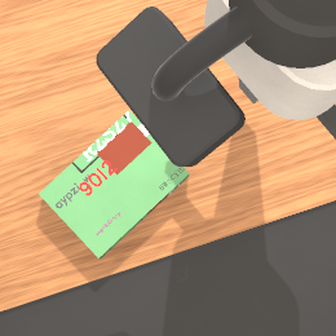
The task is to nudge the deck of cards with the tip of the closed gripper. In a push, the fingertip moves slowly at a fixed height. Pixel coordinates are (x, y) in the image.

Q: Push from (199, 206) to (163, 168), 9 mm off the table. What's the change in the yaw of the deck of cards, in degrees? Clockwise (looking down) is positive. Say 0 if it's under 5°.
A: -20
